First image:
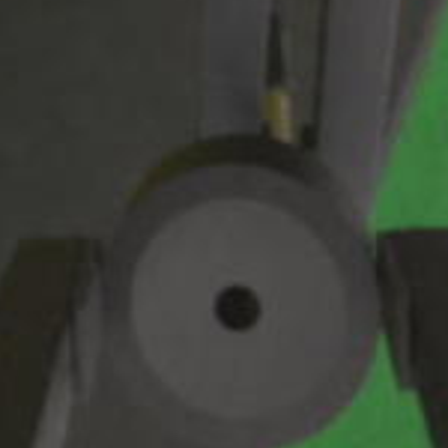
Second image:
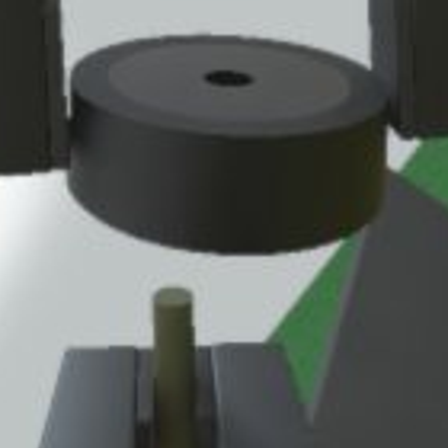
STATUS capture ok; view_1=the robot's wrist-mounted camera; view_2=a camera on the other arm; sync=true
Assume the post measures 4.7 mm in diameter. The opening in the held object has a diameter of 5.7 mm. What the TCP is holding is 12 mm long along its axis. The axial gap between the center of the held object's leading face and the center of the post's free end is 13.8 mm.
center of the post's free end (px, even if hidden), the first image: (284, 247)
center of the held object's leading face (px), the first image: (244, 263)
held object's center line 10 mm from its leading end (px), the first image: (238, 300)
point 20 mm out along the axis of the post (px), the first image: (288, 320)
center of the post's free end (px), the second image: (172, 296)
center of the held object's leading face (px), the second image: (223, 187)
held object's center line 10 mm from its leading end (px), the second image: (227, 97)
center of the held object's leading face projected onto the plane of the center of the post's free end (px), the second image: (227, 310)
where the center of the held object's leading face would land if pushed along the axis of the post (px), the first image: (244, 217)
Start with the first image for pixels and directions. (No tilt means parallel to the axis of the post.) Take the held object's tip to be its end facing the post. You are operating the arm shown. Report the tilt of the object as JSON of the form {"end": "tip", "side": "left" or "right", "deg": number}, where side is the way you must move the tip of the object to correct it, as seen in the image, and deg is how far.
{"end": "tip", "side": "left", "deg": 4}
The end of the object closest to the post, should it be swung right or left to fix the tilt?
It should be swung left.
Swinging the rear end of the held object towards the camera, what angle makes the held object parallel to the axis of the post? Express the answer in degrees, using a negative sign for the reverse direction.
-1
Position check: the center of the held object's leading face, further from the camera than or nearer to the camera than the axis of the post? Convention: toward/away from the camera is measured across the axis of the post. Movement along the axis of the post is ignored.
nearer
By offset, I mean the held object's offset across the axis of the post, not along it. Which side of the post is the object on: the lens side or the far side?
the lens side
